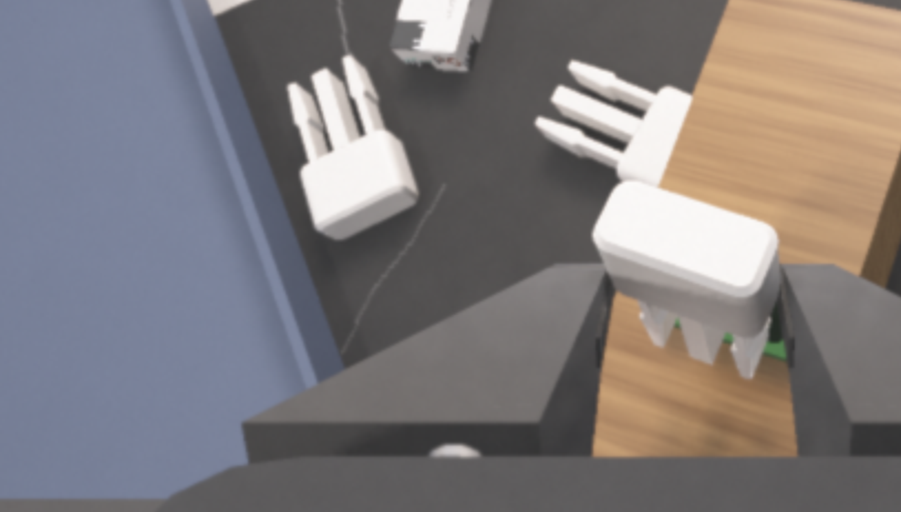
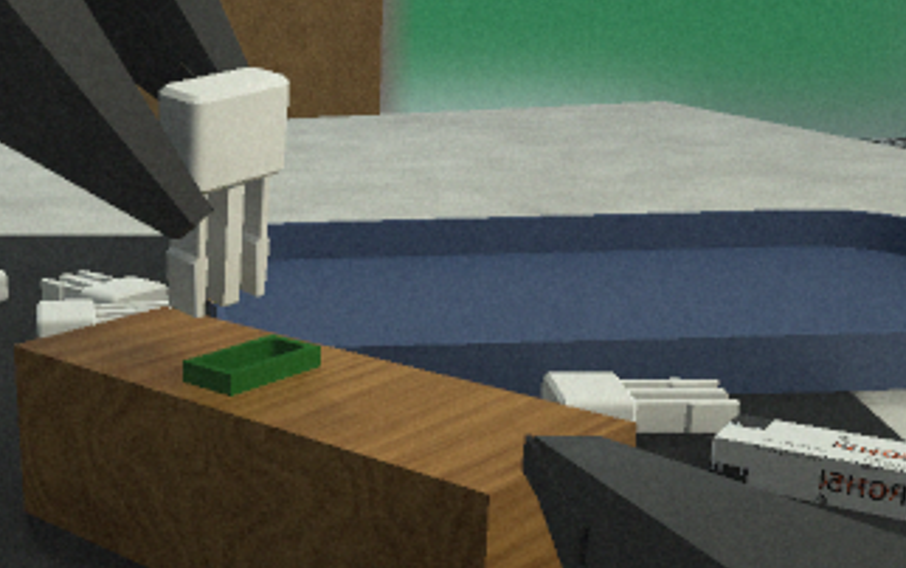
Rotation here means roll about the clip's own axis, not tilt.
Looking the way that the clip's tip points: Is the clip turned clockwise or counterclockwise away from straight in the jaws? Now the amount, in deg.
clockwise, 23 deg
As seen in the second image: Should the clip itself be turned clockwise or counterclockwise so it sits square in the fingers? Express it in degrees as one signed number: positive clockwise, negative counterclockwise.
-23
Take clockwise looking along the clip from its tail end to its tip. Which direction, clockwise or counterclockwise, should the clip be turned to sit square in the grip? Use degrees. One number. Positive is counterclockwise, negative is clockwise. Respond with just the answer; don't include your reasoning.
23
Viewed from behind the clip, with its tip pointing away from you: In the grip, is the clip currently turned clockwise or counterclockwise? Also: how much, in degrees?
clockwise, 23 deg
